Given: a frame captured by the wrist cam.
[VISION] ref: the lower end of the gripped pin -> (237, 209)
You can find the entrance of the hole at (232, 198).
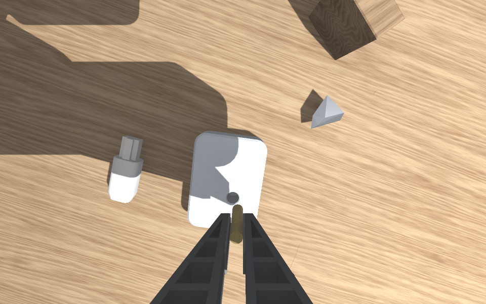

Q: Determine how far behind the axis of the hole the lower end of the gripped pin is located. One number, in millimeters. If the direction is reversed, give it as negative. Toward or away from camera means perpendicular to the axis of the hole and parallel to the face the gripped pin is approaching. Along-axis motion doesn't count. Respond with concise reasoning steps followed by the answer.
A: Tip at (237, 209), hole at (232, 198)
Gap along the axis ≈ 8.9 mm
Pushed straight in, it lands at (237, 203)
Its miss has a component of 5.3 px away from the viewer
Scale that way ≈ 1.36 px/mm
Offset = 5.3 / 1.36 = 3.9 mm
Final answer: 3.9
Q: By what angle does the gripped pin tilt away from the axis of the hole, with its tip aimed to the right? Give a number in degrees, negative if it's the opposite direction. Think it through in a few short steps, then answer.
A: Tip at (237, 209)
30 mm back along its center line: (236, 232)
If it were straight, that would be at (236, 232)
The difference has a component of 0.0 px to the right
At about 1.87 px/mm, that's 0.0 / 1.87 = 0.0 mm
Its rear end leans asin(0.0 / 30) = 0° that way
Final answer: 0
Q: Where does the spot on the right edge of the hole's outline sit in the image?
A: (238, 198)
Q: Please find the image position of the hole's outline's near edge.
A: (233, 192)
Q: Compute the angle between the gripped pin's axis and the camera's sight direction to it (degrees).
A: 24 deg
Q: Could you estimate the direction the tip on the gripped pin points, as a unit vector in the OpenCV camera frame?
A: [0.00, -0.18, 0.98]
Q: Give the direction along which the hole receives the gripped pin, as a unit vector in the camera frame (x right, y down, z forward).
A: [0.00, -0.19, 0.98]
